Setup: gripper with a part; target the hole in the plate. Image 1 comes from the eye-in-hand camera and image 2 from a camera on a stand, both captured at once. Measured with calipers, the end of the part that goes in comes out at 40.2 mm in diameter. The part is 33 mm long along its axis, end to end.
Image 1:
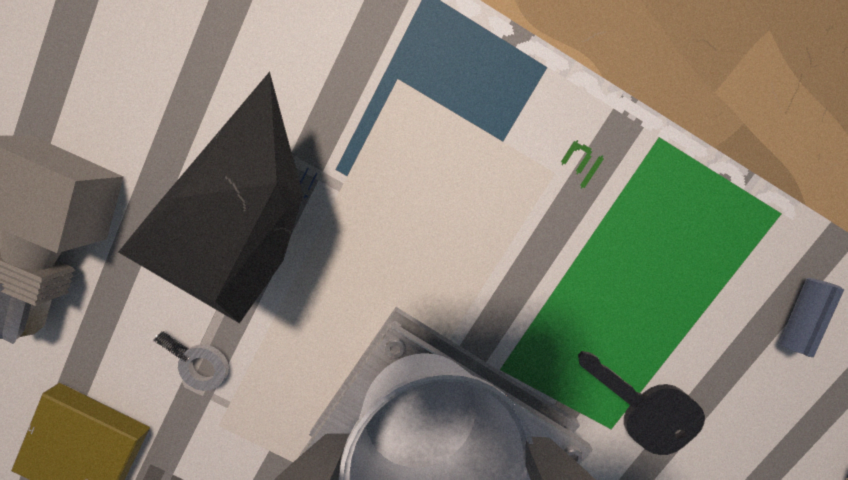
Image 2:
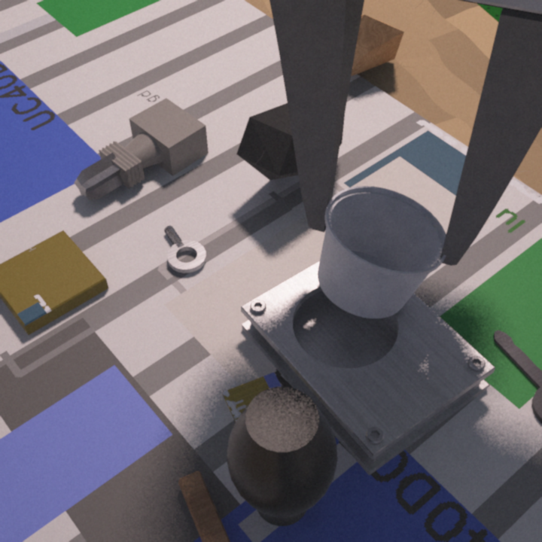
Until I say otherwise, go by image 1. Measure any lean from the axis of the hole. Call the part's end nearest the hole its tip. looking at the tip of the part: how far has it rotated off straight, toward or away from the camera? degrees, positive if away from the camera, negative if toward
+11°
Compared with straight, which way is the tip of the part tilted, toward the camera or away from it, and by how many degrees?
Away from the camera, 11°
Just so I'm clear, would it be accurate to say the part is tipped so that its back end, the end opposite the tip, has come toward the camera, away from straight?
Yes
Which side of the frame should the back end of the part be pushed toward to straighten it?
Left
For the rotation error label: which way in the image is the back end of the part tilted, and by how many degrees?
Right, 11°
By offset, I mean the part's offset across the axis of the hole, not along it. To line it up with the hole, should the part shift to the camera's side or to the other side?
the other side
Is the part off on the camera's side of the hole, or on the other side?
the camera's side
